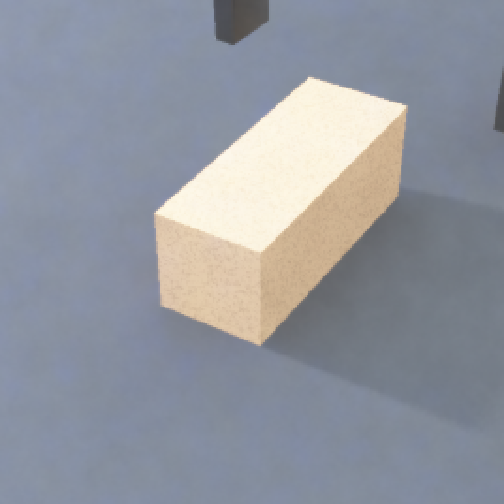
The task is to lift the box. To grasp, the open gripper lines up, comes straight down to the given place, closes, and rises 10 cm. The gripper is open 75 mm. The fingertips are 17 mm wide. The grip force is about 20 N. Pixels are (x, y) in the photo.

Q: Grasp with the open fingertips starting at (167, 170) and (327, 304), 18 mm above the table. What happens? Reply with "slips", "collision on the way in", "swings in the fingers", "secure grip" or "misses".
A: secure grip
